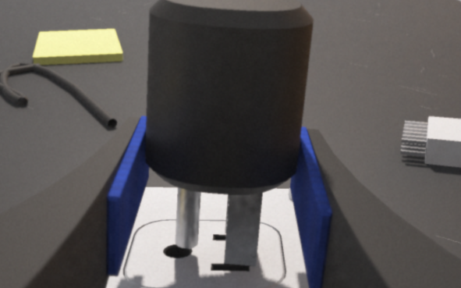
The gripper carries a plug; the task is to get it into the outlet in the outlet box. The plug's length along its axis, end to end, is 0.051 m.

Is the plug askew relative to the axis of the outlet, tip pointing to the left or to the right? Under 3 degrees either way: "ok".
left

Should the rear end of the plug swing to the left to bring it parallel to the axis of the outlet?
yes

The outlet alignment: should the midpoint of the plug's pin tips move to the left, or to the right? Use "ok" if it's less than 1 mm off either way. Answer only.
left

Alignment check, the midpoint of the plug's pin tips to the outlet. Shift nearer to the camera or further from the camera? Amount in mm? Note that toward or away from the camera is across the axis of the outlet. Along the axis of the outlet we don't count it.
1.0 mm further

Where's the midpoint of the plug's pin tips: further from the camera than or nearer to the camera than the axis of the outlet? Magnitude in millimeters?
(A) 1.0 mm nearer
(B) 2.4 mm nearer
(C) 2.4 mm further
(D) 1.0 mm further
A

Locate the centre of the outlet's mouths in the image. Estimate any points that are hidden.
(205,251)

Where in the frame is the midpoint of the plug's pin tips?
(214,246)

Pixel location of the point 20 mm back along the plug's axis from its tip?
(221,156)

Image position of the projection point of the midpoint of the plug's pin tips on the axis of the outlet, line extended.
(205,244)

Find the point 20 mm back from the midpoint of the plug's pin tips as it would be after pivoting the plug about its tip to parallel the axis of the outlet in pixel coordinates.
(214,155)

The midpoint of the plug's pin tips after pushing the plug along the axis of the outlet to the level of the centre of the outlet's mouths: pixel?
(214,253)
